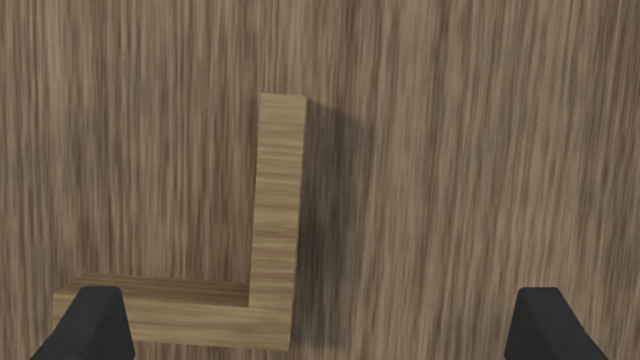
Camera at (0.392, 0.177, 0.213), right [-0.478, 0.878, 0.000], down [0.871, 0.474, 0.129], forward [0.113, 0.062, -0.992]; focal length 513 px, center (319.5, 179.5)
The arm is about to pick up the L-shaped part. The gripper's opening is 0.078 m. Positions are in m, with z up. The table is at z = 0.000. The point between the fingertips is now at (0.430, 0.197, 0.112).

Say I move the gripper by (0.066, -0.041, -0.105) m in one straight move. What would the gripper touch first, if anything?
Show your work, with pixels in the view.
Path of the gripper's tip: (319, 322) to (157, 307)
Height above the table: 0.112 m to 0.007 m
After 0.102 m, a finger hits the L-shaped part at (290, 328).
Answer: The L-shaped part
